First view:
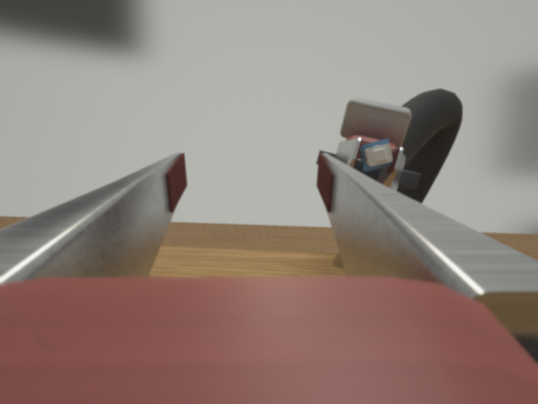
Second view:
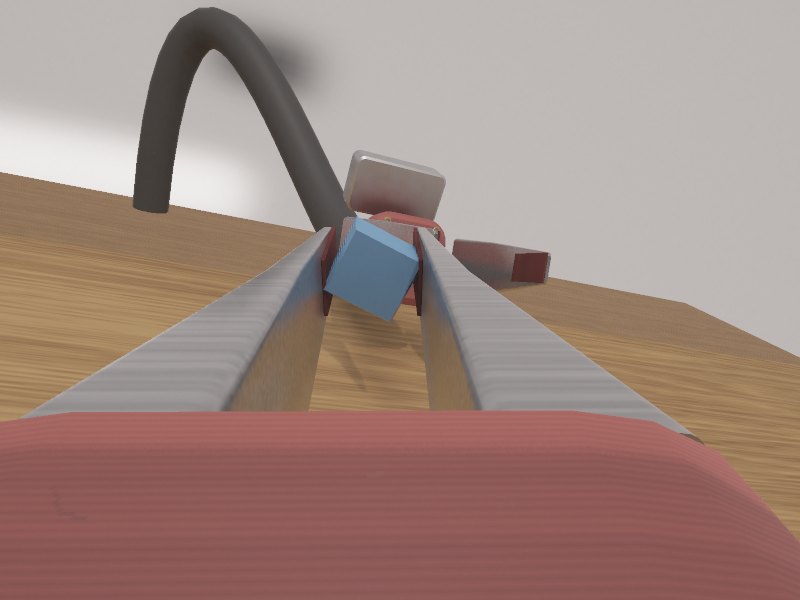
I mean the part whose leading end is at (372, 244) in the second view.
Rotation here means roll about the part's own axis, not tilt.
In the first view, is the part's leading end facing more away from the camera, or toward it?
Toward
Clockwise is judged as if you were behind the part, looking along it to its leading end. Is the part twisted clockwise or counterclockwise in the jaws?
Clockwise
